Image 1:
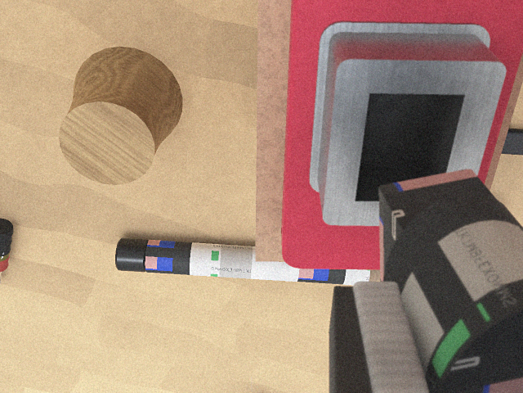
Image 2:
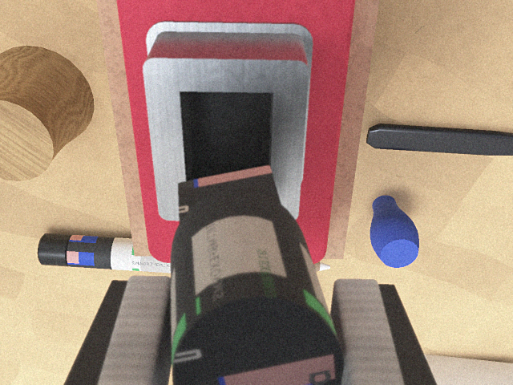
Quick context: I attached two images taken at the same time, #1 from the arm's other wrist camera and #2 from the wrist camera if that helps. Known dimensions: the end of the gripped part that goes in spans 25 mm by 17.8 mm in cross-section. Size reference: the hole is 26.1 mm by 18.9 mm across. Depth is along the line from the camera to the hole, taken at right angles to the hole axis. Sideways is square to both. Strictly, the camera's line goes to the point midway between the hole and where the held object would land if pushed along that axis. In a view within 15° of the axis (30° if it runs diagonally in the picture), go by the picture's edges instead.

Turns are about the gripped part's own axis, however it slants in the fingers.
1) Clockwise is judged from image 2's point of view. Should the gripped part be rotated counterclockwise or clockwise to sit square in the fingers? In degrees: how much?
Clockwise, 9 degrees
